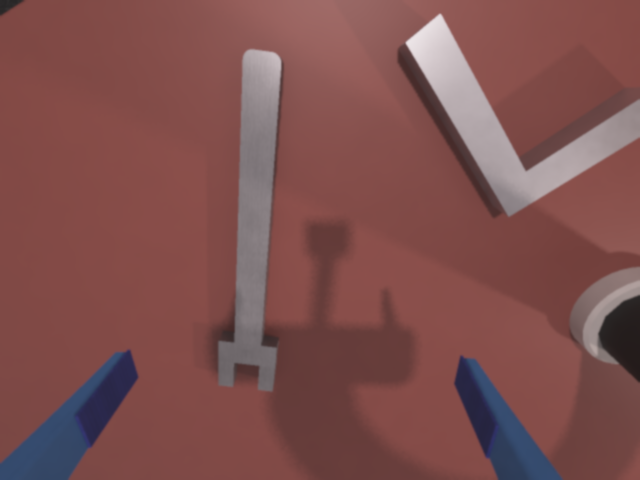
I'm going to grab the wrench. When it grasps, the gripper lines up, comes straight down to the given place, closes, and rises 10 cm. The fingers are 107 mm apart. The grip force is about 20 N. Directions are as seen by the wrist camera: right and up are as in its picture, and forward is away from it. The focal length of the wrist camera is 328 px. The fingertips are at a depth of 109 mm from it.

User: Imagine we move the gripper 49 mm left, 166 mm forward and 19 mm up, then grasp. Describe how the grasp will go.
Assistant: It's held firmly, and lifts cleanly.
